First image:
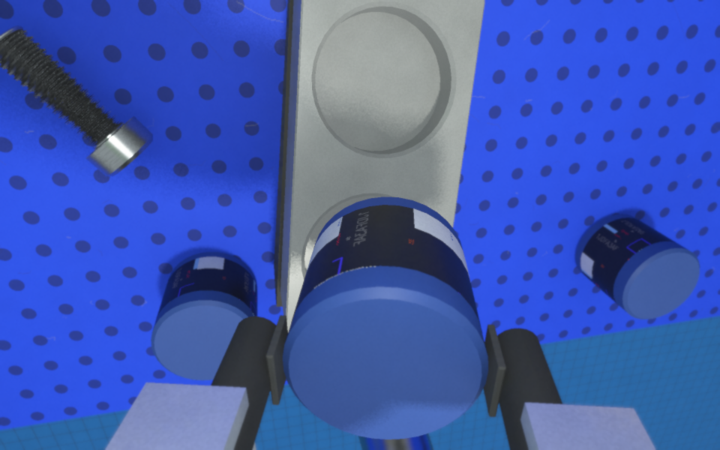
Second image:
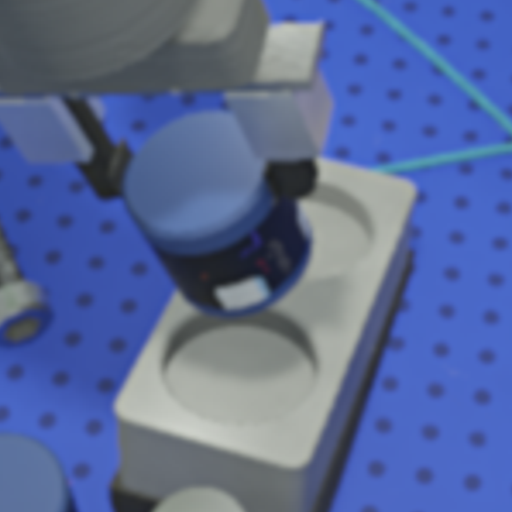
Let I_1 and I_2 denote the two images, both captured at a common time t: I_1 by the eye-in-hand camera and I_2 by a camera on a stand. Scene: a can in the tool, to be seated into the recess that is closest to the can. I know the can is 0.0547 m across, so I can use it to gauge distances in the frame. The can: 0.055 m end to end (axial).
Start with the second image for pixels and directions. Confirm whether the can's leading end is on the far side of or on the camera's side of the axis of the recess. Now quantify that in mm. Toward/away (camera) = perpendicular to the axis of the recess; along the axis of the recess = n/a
Far side, 14 mm
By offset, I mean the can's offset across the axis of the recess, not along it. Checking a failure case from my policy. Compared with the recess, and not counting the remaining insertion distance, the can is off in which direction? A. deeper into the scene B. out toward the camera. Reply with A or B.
A
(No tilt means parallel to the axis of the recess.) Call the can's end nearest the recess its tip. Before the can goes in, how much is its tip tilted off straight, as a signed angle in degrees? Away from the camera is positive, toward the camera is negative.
+9.5°
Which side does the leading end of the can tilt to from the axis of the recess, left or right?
Right
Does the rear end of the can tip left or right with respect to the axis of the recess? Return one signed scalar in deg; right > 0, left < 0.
-18.7
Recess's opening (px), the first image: [369, 259]
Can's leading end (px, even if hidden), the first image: [387, 262]
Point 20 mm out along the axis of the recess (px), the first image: [380, 275]
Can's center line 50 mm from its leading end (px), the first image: [384, 361]
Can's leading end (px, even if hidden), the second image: [244, 256]
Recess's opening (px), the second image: [240, 359]
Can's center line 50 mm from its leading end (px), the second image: [200, 178]
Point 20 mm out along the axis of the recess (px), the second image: [241, 325]
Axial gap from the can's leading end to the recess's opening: 42 mm
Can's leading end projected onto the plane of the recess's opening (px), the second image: [242, 331]
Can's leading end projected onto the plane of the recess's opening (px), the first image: [362, 231]
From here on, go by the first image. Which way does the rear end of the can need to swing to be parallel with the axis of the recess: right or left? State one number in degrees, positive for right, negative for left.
15.9
